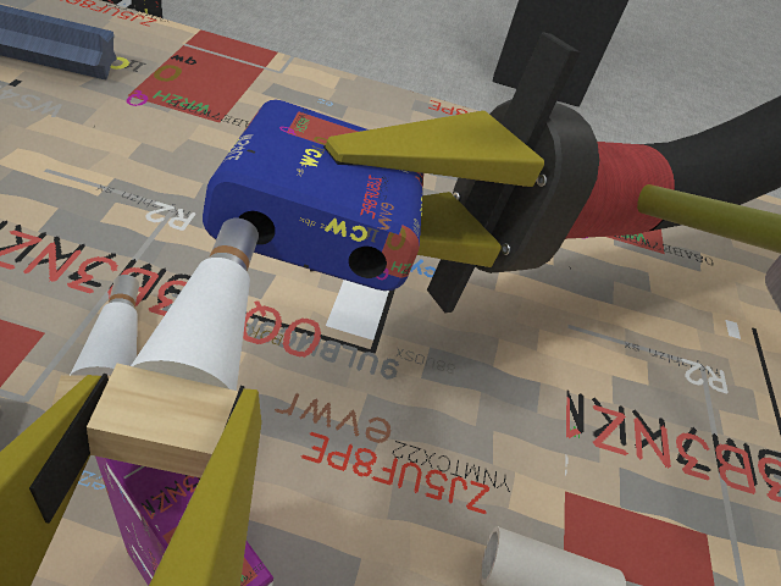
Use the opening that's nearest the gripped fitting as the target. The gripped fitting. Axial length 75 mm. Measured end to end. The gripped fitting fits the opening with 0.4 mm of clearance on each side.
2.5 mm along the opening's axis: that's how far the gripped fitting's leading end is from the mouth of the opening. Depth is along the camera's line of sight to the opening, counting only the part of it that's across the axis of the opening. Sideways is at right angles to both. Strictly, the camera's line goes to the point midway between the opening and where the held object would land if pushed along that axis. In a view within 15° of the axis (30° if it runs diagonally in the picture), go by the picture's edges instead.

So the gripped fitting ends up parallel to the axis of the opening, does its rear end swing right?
No

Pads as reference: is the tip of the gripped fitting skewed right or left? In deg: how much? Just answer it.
0°

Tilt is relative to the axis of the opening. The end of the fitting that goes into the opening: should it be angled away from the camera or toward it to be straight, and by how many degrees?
Away from the camera, 10°

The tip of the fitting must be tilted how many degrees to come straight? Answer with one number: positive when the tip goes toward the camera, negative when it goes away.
-10°

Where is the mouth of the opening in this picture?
[255, 228]

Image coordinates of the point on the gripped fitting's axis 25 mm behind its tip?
[218, 291]

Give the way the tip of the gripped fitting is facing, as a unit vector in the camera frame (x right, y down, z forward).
[0.09, -0.73, 0.68]

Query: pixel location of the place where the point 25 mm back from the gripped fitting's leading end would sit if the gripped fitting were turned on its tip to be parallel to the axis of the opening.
[215, 278]

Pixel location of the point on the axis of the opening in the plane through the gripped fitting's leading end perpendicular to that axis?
[253, 232]

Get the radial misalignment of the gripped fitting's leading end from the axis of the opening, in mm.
4.1
